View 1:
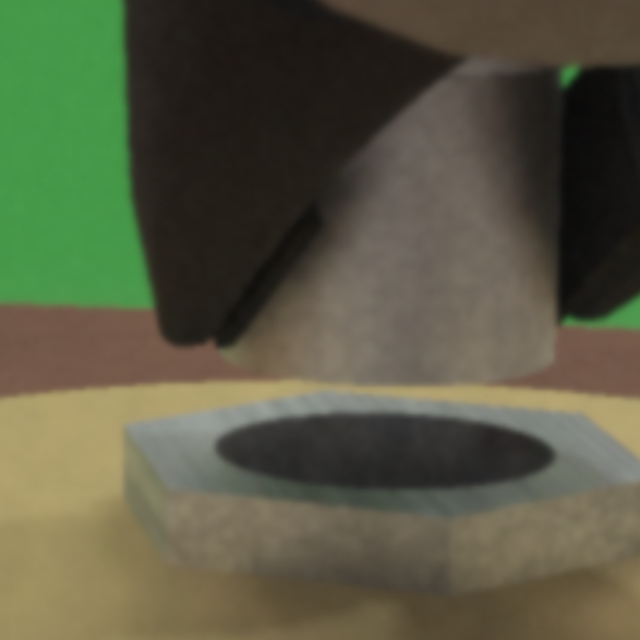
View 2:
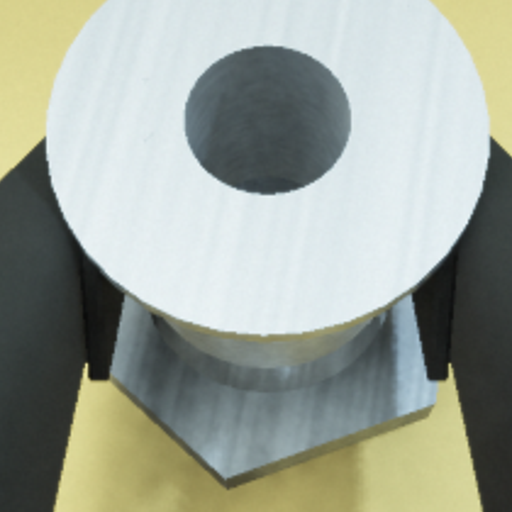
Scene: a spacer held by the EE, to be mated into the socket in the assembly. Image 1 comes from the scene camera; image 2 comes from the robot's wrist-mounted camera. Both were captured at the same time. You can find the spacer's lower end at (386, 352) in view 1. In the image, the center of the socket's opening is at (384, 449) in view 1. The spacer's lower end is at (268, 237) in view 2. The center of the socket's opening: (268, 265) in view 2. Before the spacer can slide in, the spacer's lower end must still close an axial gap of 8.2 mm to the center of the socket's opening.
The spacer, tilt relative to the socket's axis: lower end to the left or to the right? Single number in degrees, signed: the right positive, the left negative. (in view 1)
0
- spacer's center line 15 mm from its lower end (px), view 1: (389, 171)
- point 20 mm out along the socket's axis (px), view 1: (389, 209)
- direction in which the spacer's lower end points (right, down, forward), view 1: [0.01, 0.98, 0.20]
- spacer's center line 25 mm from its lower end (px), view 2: (267, 129)
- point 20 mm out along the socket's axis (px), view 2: (268, 192)
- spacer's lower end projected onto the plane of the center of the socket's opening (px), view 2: (268, 265)
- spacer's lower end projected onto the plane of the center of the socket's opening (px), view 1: (383, 449)

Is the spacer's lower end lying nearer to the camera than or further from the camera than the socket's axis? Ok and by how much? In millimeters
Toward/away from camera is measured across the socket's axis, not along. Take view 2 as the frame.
0 mm
